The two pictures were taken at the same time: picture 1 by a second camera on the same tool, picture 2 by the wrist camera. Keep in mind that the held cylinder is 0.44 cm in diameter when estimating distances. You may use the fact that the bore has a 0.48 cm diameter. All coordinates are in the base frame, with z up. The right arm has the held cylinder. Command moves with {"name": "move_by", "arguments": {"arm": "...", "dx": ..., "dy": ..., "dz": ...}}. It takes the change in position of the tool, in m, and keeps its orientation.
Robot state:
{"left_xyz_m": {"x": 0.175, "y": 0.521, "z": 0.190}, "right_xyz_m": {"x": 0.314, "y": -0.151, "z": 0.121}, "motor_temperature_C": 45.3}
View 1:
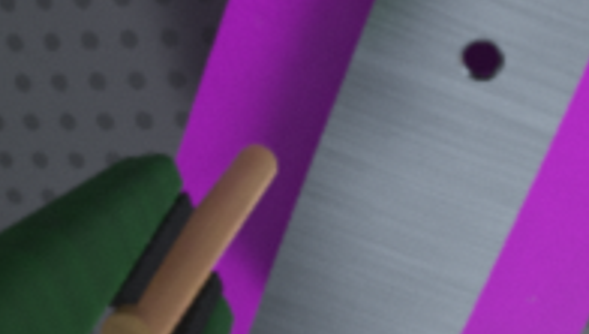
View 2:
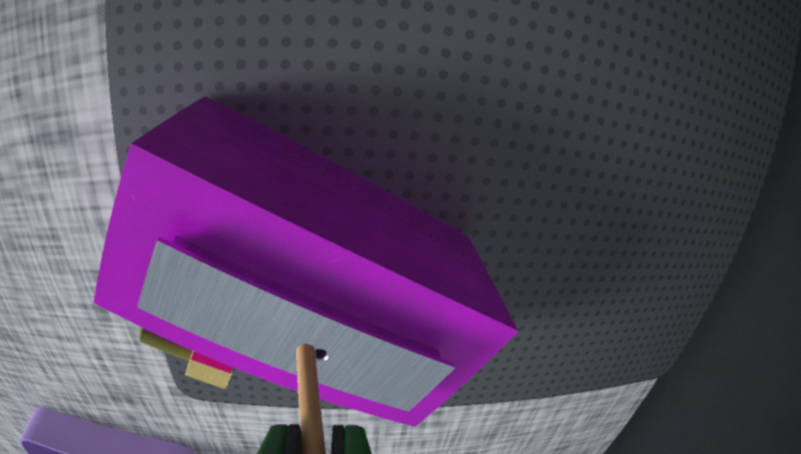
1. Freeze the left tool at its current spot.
{"name": "move_by", "arguments": {"arm": "left", "dx": 0.000, "dy": 0.000, "dz": 0.000}}
